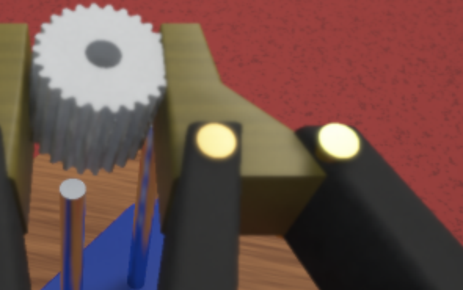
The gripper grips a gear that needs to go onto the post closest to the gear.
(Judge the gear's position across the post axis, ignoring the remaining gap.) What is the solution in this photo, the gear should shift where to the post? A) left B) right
A

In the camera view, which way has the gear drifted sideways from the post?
To the right

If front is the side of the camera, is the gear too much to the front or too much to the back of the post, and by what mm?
Too much to the front, 5.3 mm.

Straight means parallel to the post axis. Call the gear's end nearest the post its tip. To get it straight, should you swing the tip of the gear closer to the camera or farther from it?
closer

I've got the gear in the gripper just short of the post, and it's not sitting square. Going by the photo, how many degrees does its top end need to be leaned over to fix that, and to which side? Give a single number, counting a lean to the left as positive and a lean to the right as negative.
7°
